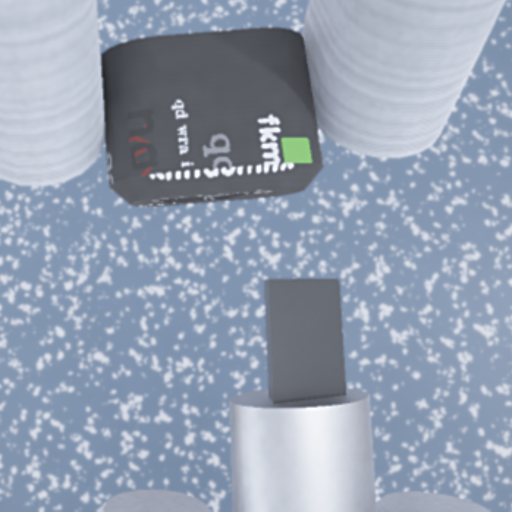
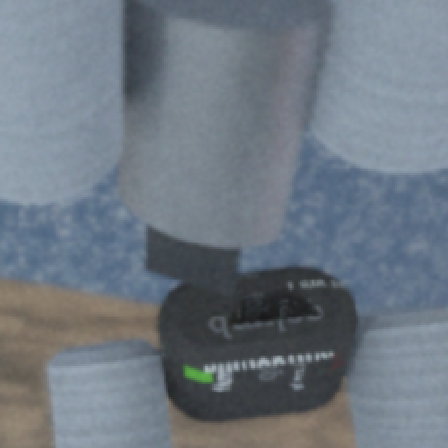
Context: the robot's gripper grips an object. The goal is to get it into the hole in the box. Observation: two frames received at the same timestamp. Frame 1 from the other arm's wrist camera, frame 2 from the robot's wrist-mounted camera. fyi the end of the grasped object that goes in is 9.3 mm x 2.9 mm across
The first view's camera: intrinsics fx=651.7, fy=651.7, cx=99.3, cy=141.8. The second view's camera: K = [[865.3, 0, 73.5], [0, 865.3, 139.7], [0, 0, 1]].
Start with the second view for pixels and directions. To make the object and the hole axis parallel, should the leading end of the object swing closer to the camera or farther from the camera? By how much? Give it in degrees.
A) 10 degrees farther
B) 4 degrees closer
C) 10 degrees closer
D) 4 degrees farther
D
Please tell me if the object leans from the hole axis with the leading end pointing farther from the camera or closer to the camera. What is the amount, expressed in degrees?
4 degrees closer
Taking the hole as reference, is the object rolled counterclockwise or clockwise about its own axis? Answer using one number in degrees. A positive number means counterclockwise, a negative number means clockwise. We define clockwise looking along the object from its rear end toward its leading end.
-27
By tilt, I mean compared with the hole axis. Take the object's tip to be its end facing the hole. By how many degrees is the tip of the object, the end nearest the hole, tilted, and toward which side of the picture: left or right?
4° to the left
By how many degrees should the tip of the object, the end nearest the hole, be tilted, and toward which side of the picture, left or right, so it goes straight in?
4° to the right
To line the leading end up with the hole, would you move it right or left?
Right
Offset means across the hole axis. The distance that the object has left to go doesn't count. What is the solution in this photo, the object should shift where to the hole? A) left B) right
B
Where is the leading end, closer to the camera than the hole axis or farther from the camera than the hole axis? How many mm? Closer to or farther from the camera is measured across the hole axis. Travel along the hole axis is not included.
2 mm closer
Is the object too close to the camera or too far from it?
Too close
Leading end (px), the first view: [294, 278]
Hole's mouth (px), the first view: [202, 198]
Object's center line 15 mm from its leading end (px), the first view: [302, 436]
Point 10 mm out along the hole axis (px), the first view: [213, 297]
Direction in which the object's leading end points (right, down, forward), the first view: [0.00, -0.98, 0.17]
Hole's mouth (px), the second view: [270, 306]
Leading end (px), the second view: [192, 273]
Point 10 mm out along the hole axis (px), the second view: [275, 257]
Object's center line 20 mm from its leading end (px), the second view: [205, 140]
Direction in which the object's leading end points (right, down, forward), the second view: [0.05, 0.68, 0.73]
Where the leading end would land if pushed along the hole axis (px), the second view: [194, 315]
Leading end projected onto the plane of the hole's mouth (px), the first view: [282, 192]
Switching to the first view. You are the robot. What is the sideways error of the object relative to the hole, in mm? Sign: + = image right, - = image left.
+8 mm
